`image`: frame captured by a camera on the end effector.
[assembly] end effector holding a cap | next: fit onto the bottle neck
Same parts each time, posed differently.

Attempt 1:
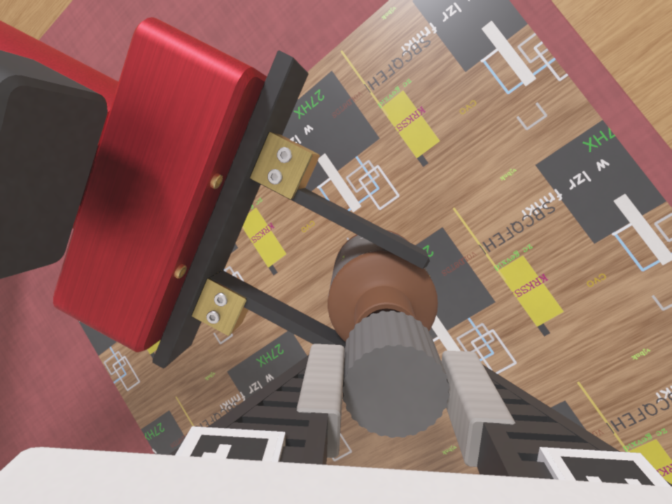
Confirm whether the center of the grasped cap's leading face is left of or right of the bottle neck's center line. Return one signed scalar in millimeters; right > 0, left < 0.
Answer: 0.0

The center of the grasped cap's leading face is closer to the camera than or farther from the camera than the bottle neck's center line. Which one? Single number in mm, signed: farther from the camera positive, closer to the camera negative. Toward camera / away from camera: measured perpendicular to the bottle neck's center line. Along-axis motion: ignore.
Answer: 0.0

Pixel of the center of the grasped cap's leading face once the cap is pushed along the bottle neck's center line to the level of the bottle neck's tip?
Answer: [386, 332]

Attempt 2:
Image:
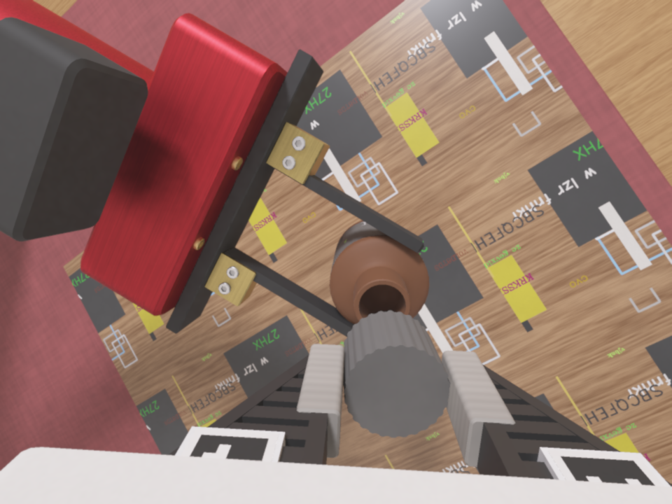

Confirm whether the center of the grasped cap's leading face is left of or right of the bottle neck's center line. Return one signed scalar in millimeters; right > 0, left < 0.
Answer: -0.5

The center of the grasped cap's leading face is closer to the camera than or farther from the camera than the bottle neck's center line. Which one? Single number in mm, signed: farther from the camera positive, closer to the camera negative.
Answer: +1.8

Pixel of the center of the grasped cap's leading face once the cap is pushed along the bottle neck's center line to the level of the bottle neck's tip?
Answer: [381, 311]

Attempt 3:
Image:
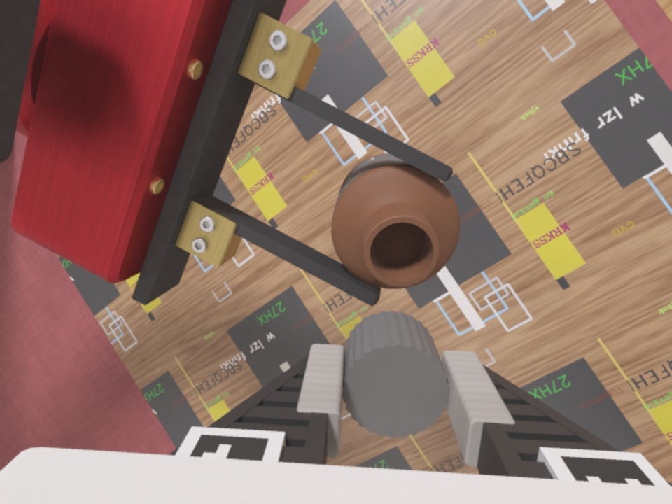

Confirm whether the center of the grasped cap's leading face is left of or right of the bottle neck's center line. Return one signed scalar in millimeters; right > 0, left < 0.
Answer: -8.0

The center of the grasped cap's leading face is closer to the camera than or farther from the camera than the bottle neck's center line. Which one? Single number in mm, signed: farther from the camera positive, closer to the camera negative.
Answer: +28.6

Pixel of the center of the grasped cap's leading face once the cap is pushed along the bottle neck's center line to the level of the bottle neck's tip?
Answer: [389, 350]

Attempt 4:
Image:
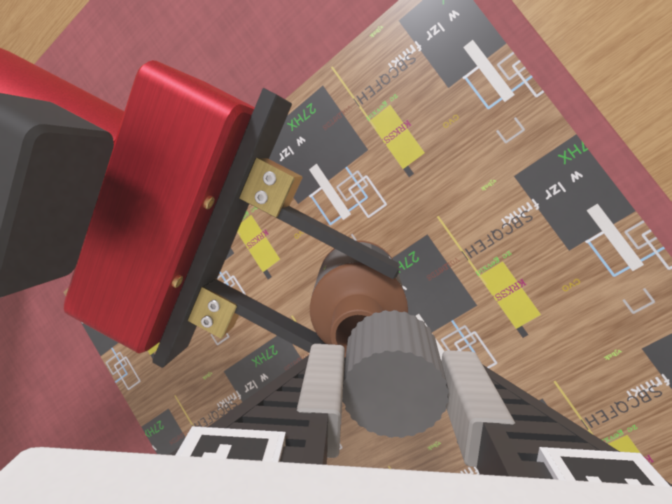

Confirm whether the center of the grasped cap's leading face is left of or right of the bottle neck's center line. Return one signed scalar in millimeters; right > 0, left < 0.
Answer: +10.1

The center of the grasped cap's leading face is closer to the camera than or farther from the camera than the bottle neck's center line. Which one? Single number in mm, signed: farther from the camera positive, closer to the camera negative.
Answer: -8.6

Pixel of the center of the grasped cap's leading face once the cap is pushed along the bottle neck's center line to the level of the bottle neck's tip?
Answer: [385, 312]

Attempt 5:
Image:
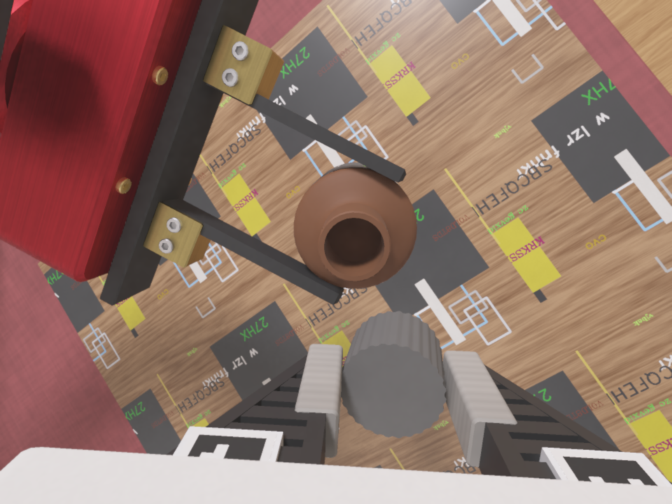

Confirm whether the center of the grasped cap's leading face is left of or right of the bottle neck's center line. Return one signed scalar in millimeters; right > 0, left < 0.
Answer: +8.2

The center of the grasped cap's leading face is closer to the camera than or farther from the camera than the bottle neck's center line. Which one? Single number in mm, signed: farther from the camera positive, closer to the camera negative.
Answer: +31.3

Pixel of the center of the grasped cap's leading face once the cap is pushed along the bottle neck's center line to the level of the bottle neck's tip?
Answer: [394, 347]

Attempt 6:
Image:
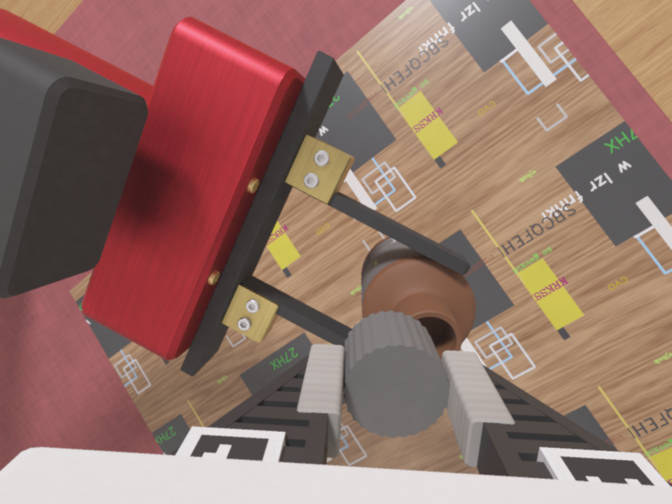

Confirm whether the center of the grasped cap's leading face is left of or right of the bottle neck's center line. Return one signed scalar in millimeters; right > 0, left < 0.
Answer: -12.4

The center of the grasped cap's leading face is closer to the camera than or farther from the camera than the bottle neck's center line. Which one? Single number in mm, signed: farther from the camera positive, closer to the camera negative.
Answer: -4.4

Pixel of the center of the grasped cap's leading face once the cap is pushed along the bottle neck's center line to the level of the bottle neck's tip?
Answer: [385, 337]

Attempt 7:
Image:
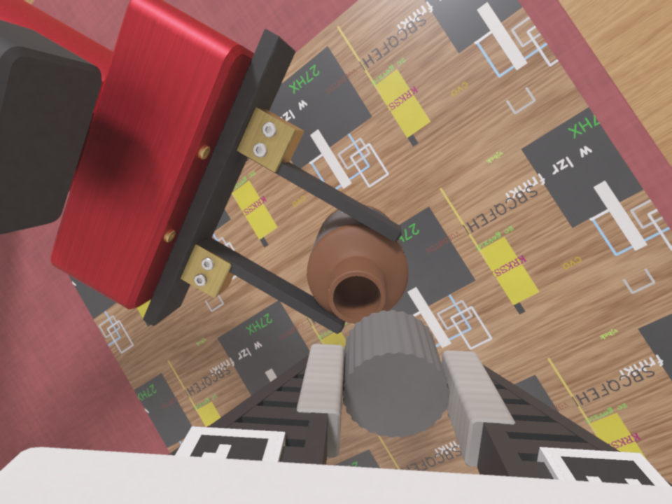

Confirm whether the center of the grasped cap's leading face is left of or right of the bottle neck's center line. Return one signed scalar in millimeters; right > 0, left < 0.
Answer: +9.1

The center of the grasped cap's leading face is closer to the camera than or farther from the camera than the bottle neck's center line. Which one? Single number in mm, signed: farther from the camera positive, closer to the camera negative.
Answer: +4.6

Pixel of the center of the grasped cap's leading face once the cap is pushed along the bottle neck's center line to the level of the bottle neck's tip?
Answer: [384, 308]
